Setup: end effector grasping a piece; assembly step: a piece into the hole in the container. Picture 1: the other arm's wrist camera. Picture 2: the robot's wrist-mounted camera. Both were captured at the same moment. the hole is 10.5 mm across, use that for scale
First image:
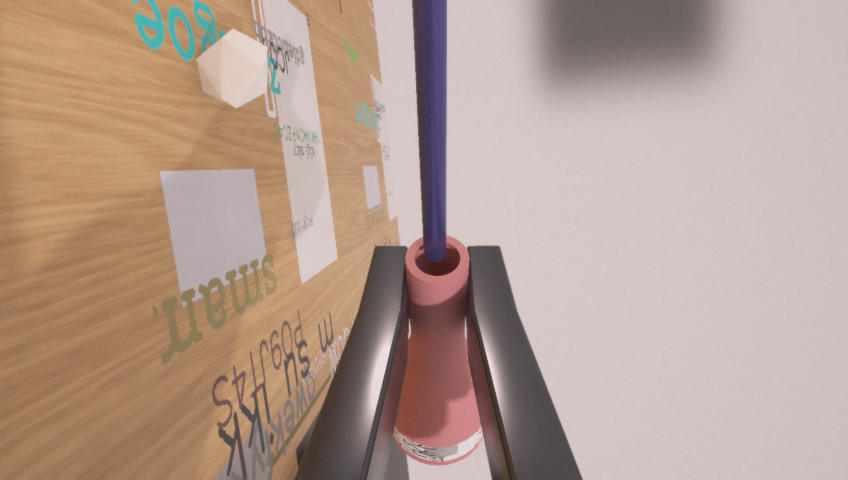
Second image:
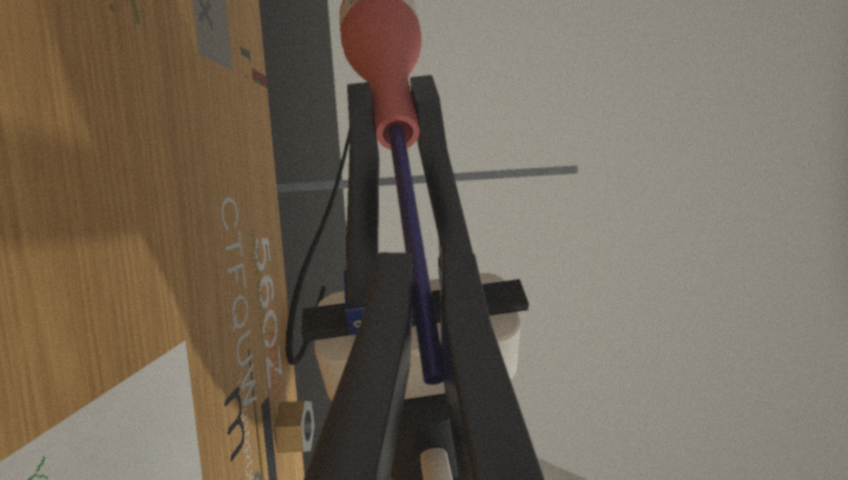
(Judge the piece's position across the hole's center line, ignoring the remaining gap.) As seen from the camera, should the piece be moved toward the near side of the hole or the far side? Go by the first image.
near
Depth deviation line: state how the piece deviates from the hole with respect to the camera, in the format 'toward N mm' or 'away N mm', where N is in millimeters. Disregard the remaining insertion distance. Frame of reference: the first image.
away 1.3 mm
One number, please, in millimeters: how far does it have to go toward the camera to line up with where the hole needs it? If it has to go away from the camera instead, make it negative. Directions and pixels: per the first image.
+1.3 mm
